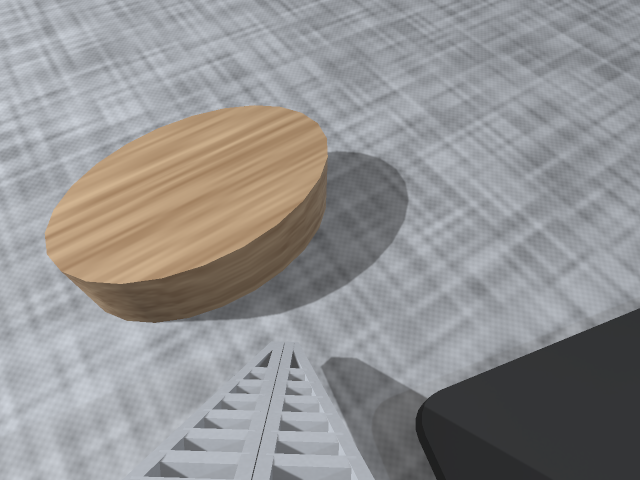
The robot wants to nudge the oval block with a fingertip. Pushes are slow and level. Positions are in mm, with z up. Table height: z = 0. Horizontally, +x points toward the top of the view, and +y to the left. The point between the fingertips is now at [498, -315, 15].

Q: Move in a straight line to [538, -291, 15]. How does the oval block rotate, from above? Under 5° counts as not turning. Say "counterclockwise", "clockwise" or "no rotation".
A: no rotation

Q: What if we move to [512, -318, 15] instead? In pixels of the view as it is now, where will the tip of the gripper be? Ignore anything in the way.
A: [295, 304]
